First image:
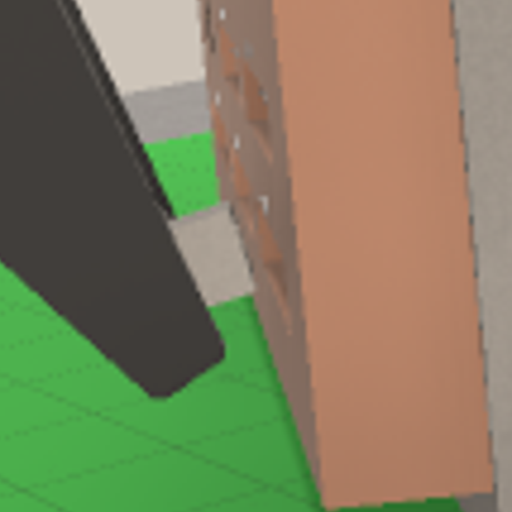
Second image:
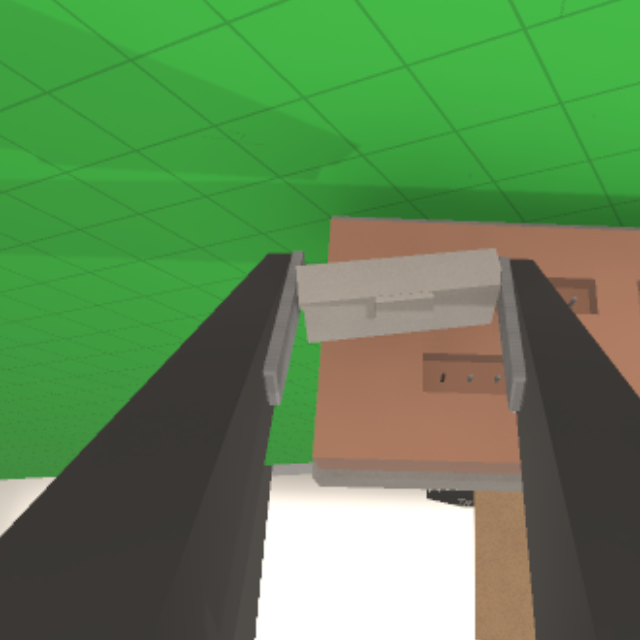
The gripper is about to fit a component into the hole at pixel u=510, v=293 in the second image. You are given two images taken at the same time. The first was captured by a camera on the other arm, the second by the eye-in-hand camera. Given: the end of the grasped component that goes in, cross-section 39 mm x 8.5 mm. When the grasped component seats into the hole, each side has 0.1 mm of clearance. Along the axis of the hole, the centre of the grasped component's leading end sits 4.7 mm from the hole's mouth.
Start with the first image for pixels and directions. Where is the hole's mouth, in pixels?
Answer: (272, 261)

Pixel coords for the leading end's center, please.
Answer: (242, 241)

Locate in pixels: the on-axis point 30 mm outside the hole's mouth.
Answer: (27, 288)

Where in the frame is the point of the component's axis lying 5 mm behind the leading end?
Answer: (198, 256)

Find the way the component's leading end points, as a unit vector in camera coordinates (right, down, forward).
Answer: [0.94, -0.32, -0.08]

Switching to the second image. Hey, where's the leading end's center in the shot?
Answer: (398, 317)

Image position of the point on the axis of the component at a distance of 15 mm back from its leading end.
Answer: (400, 276)

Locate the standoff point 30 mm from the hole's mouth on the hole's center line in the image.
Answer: (536, 235)

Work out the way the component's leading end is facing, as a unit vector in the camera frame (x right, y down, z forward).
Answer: [-0.06, 0.58, 0.81]

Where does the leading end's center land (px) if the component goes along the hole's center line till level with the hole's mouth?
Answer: (398, 324)

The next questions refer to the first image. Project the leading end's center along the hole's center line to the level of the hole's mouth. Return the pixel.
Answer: (284, 236)

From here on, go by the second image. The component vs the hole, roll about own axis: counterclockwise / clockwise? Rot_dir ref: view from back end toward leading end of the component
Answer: Counterclockwise

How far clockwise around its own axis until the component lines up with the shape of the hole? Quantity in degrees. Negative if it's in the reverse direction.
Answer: +10

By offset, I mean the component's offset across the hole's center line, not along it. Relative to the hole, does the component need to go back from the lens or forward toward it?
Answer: Back from the lens, 14 mm.

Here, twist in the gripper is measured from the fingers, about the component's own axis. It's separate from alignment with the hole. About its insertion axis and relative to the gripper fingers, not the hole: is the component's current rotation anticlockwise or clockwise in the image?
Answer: anticlockwise

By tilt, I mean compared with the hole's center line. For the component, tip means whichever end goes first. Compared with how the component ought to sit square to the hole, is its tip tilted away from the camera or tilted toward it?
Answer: Toward it

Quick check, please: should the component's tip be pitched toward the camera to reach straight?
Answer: No
